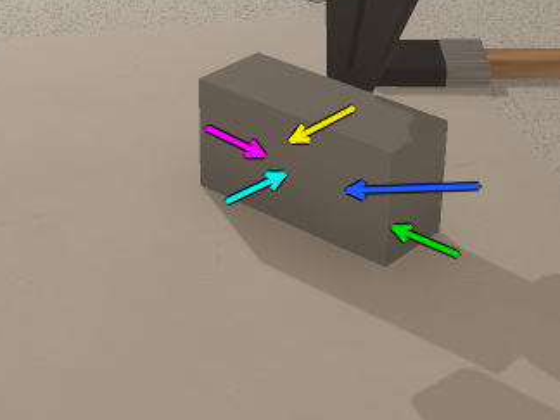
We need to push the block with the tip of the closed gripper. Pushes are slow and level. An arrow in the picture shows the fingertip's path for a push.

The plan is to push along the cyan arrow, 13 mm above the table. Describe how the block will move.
It slides, and turns clockwise by about 20° (seen from above).

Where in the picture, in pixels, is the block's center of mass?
(318, 154)

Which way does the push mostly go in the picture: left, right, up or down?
right

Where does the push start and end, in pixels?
From (228, 200) to (283, 175)
